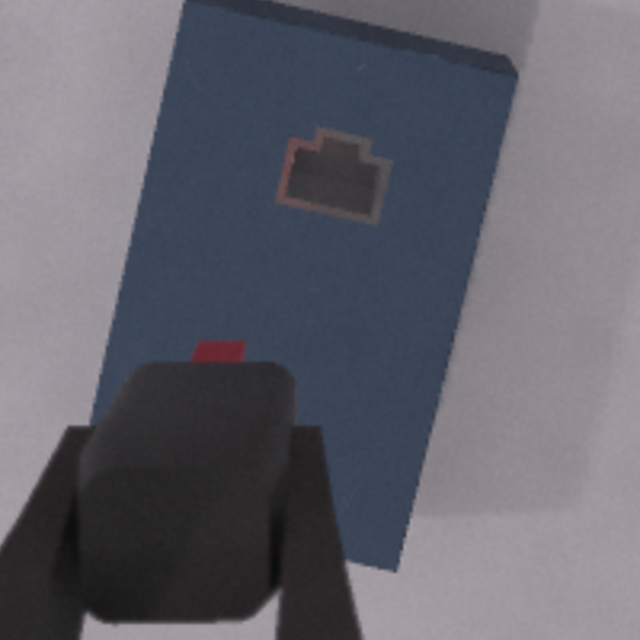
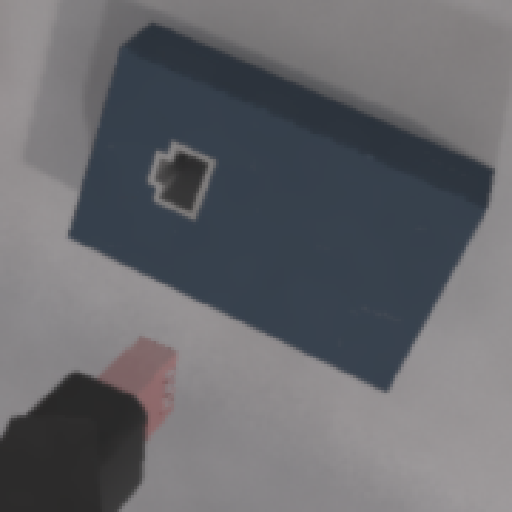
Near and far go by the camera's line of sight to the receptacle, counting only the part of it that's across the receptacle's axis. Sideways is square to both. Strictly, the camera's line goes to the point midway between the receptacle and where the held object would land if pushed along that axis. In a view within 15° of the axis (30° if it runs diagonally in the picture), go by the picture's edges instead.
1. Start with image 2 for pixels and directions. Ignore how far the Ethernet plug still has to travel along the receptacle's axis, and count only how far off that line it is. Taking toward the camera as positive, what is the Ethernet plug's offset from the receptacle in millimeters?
-4.1 mm
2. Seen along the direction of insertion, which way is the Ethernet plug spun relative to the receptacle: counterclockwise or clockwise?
It's spun counterclockwise.
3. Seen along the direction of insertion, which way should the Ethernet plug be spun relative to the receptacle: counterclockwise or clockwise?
It should be spun clockwise.
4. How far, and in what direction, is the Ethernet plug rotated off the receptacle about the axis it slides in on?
13 degrees counterclockwise
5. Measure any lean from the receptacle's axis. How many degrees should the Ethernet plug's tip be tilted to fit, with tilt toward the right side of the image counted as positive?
-8°
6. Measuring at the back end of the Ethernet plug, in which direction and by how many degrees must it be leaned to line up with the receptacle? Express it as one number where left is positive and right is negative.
-8°
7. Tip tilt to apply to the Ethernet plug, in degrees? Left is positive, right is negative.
+8°
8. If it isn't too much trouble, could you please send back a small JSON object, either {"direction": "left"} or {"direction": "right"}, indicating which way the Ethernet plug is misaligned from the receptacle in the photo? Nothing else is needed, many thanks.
{"direction": "right"}
